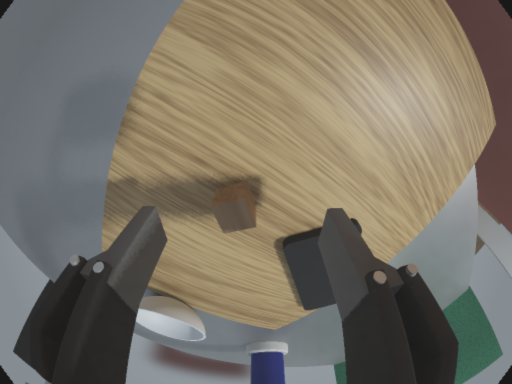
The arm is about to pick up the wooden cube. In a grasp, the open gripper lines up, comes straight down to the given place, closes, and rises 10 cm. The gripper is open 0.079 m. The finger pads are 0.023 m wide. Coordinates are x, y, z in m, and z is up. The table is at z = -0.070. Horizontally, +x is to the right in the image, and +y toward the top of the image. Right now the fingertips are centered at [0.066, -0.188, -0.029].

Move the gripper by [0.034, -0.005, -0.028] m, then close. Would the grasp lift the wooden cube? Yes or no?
No
